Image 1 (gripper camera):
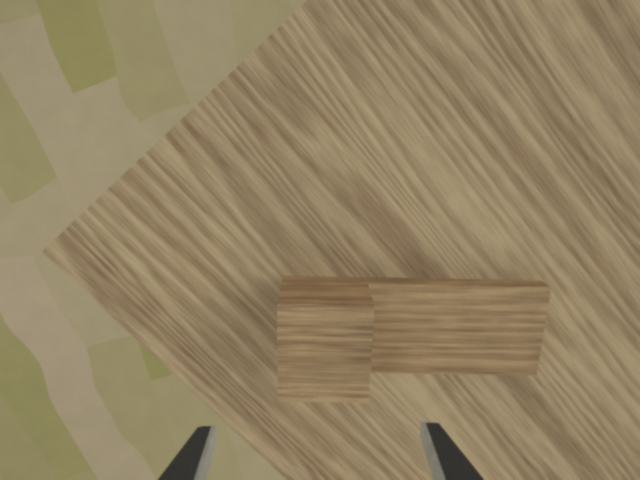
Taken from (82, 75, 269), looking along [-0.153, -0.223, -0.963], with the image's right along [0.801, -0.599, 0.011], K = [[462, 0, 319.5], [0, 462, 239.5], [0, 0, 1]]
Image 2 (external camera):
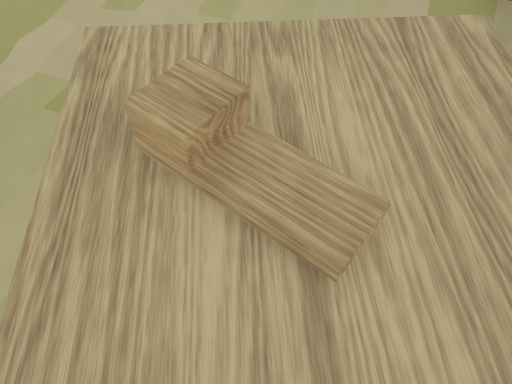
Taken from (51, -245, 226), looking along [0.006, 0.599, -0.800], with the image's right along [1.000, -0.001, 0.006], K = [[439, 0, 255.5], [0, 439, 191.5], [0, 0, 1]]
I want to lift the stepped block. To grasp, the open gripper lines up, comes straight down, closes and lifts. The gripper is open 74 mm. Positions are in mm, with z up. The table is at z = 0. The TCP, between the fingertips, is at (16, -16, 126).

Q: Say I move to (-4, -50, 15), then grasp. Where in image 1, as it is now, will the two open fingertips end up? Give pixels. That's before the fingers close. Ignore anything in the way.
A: (264, 367) and (384, 365)

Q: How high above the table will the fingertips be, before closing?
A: 15 mm

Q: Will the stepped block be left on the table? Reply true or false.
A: false

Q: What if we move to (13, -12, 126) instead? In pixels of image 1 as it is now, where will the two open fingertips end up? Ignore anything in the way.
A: (203, 429) and (407, 425)

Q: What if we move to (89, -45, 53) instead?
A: (395, 300) and (541, 298)

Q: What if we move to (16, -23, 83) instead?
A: (246, 381) and (408, 378)

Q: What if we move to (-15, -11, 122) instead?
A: (148, 460) and (344, 457)
